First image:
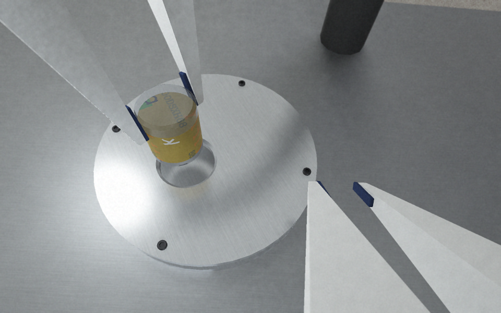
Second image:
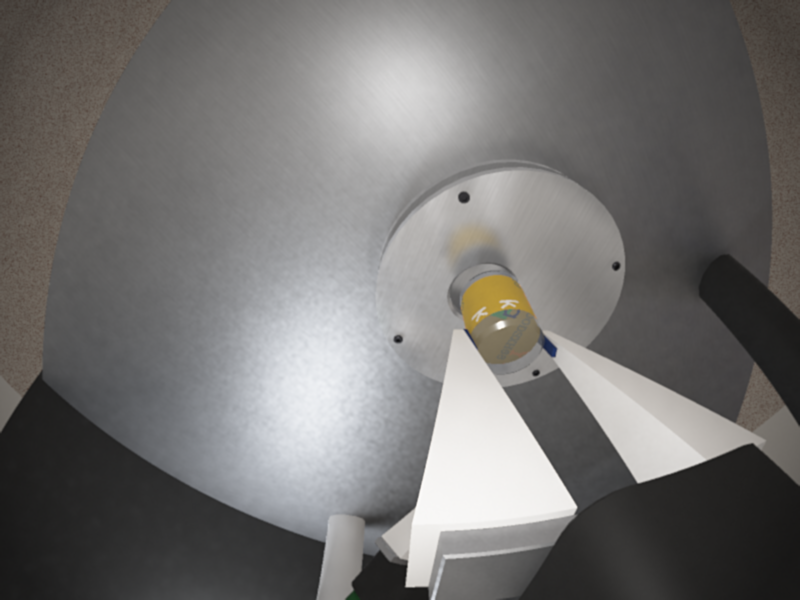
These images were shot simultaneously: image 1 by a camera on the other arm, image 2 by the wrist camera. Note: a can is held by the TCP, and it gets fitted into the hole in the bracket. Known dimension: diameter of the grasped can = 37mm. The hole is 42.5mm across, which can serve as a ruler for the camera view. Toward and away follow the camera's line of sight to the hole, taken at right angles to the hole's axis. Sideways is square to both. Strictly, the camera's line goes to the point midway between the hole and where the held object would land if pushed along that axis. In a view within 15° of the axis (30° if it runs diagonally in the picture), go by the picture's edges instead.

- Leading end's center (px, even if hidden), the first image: (178, 146)
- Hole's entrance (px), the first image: (186, 160)
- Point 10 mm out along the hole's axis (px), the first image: (184, 153)
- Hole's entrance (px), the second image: (483, 295)
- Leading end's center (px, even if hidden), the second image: (490, 295)
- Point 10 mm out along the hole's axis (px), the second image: (487, 304)
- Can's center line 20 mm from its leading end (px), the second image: (498, 317)
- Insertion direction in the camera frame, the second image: [0.01, -0.59, 0.81]
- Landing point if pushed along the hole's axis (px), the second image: (486, 284)
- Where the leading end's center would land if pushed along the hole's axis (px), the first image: (180, 154)
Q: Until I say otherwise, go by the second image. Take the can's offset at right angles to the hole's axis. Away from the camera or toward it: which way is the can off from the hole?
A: toward
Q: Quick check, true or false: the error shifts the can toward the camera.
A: True
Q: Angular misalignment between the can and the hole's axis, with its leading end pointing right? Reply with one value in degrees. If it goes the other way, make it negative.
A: 0
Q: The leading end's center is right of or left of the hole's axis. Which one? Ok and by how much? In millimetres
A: 4 mm right
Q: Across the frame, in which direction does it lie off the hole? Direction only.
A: right
